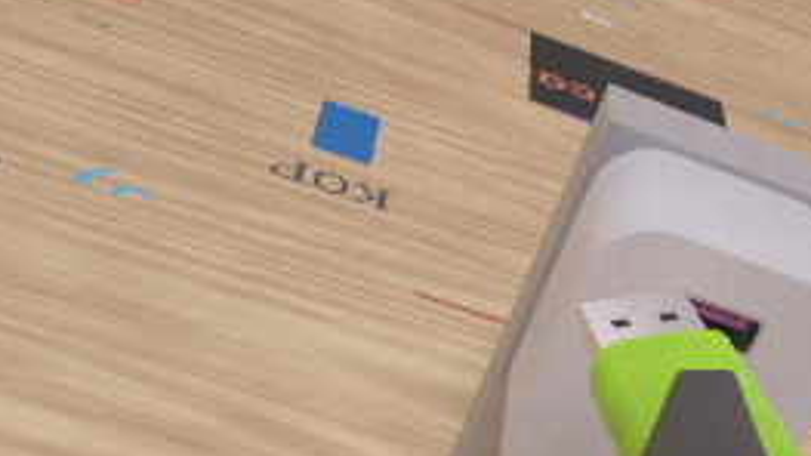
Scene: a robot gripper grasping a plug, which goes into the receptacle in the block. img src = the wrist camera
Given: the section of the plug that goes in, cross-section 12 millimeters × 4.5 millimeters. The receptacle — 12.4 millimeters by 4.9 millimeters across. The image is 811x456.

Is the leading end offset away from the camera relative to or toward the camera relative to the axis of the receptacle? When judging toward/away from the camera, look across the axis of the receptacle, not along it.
toward

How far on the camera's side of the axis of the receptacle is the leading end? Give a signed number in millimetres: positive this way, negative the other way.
15

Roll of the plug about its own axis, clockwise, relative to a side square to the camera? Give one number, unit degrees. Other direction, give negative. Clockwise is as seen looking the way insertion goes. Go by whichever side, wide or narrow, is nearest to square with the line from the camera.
23.5

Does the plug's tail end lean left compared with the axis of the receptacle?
no

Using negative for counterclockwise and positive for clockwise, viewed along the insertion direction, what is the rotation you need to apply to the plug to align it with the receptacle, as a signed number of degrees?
+22.8°

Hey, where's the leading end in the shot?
[631, 313]

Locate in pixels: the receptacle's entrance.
[709, 323]

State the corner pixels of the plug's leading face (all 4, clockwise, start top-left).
[578, 302], [683, 288], [682, 323], [579, 337]

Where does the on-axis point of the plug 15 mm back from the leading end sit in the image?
[667, 382]

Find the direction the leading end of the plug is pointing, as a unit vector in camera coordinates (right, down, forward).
[-0.28, -0.51, 0.81]

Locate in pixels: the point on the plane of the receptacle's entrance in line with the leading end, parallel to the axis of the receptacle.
[630, 224]

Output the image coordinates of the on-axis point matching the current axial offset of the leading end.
[718, 418]
